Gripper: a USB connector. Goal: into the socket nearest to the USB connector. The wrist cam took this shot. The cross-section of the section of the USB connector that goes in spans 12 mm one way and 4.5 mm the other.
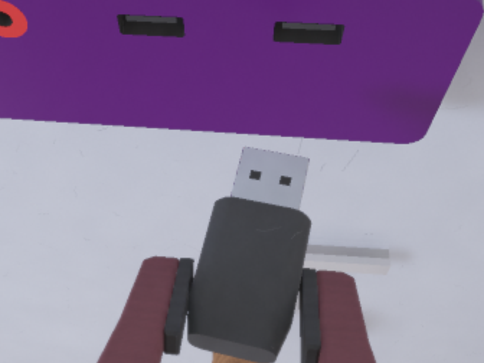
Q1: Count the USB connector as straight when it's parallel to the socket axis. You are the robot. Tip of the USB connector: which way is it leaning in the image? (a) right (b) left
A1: a
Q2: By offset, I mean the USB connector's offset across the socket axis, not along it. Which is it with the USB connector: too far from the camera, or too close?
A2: Too far from the camera, 7.7 mm.
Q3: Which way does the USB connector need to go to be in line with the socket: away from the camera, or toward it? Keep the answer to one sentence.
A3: It needs to go toward the camera.
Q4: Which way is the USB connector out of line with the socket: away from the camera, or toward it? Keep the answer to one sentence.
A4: It is out of line away from the camera.
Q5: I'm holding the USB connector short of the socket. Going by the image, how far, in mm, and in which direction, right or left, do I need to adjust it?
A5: 4.6 mm, right
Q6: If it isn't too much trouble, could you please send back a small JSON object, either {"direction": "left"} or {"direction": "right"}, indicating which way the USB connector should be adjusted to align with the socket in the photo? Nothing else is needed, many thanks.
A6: {"direction": "right"}
